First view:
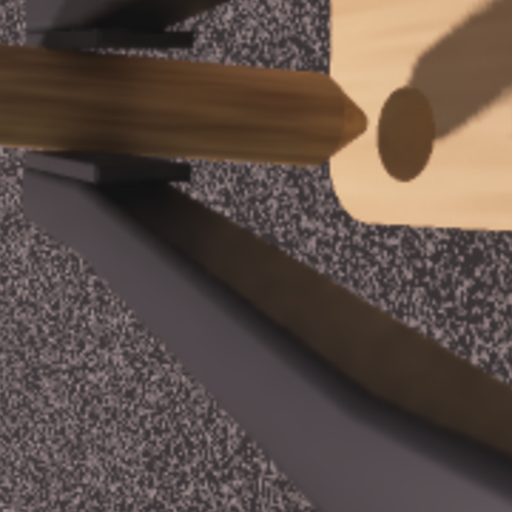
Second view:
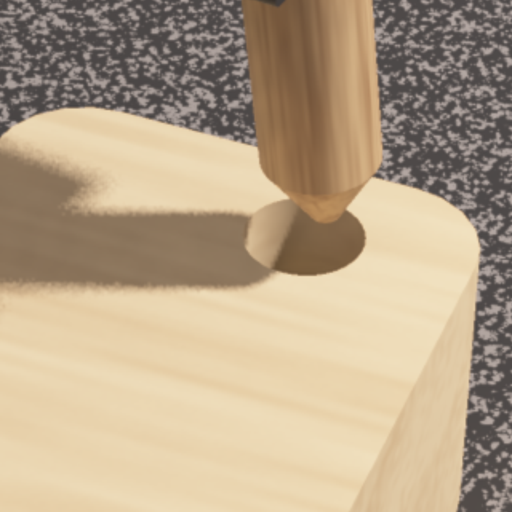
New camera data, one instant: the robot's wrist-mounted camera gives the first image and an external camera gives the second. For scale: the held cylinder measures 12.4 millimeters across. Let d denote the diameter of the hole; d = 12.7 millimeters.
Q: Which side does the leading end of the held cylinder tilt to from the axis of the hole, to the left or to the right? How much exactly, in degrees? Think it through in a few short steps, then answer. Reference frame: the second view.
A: Leading end at (326, 213)
20 mm back along its center line: (311, 54)
If it were straight, that would be at (330, 54)
The difference has a component of 19.2 px to the left
At about 10.38 px/mm, that's 19.2 / 10.38 = 1.8 mm
Its rear end leans asin(1.8 / 20) = 5° that way, so its leading end points to the right
=> 5 degrees right

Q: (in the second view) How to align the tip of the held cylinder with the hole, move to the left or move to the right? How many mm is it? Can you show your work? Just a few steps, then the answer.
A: Leading end at (326, 213), hole at (304, 236)
Gap along the axis ≈ 4.9 mm
Pushed straight in, it lands at (324, 250)
Its miss has a component of 20.7 px to the right
Scale that way ≈ 9.71 px/mm
Offset = 20.7 / 9.71 = 2.1 mm
=> 2.1 mm left

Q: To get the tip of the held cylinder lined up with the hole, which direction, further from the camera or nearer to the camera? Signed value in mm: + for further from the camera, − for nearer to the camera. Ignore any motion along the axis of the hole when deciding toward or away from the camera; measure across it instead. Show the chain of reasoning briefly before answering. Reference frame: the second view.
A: The second view: leading end at (326, 213), hole at (304, 236)
The first view: leading end at (360, 123), hole at (404, 133)
Let g be the gap along the axis, d the offset away from the second view's camera, and s the offset to the right in the second view
s ≈ 2.1 mm
In the second view it looks 2.4 mm out along the axis: 0.77 g + 0.64 d = 2.4
In the first view it looks -1.2 mm across the axis (down is positive): 0.93 d + 0.37 s = -1.2
Solving: g = 4.9 mm, d = -2.1 mm
=> 2.1

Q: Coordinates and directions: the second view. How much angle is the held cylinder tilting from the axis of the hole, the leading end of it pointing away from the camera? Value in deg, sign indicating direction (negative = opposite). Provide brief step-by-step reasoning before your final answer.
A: If it were straight, the held cylinder would be seen about 51° from end-on
It's seen about 51° from end-on
Its rear end leans 51 - 51 = 0°
=> 0
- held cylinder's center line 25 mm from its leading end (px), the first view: (199, 110)
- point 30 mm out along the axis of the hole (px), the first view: (199, 127)
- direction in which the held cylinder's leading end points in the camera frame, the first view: [0.93, 0.05, 0.37]
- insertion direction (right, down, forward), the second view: [-0.11, 0.71, 0.70]
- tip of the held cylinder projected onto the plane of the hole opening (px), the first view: (392, 124)

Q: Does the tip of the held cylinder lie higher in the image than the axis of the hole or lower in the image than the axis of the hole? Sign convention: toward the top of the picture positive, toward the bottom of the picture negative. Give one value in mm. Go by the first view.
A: 1.2

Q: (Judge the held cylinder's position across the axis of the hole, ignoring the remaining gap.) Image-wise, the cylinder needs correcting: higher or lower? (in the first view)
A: Lower
